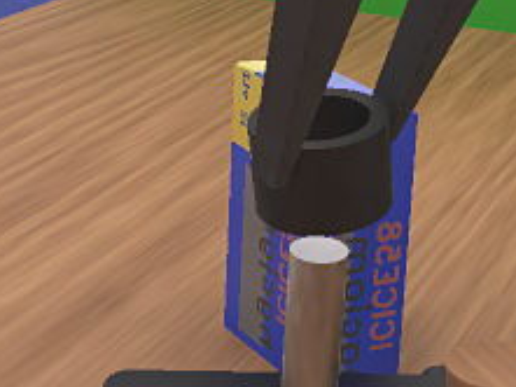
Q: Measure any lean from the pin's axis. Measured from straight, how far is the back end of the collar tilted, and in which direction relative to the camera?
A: 4°, toward the camera
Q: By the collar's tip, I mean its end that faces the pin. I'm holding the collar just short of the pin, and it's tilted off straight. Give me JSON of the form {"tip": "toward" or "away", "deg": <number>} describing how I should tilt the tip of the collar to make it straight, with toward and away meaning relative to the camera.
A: {"tip": "toward", "deg": 4}
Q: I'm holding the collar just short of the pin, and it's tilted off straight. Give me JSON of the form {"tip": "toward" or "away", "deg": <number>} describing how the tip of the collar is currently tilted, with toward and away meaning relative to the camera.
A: {"tip": "away", "deg": 4}
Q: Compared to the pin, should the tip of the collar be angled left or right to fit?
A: Left.
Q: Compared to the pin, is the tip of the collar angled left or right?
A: Right.
